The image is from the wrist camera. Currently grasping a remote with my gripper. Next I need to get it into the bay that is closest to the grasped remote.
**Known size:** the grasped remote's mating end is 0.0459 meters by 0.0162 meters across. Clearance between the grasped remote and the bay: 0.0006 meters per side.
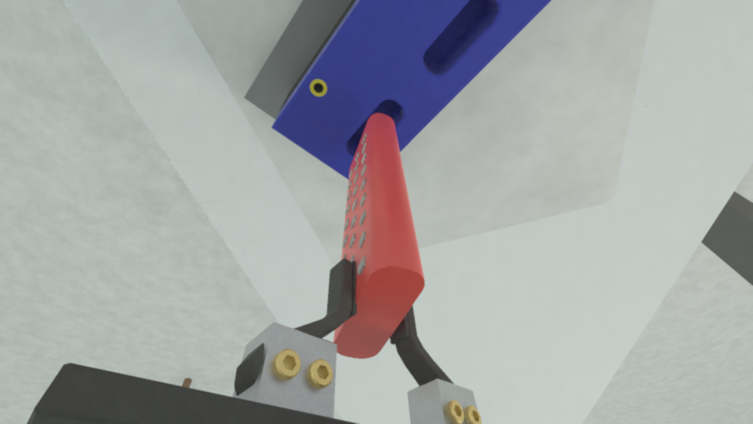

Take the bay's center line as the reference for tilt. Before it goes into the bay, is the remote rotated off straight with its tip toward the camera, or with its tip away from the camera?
It's rotated with its tip away from the camera.
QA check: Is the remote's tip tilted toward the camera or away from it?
The tip is tilted 3° away from the camera.
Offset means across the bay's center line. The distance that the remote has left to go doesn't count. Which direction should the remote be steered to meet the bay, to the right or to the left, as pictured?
It should be steered to the right.
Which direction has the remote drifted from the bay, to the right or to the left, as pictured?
It has drifted to the left.
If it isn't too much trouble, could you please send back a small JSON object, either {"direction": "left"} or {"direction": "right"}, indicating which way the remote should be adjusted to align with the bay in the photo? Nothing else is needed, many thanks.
{"direction": "right"}
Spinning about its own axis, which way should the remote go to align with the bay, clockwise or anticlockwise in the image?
It should go clockwise.
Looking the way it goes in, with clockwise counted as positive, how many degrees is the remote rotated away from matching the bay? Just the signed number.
-20
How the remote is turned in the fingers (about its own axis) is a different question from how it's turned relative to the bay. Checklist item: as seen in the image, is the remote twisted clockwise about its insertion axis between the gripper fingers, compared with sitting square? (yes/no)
No
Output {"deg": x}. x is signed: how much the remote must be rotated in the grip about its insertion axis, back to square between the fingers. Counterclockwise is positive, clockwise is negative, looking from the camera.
{"deg": -19}
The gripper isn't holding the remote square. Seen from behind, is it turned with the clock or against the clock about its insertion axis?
It's turned against the clock.
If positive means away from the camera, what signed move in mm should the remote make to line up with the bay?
-2.5 mm
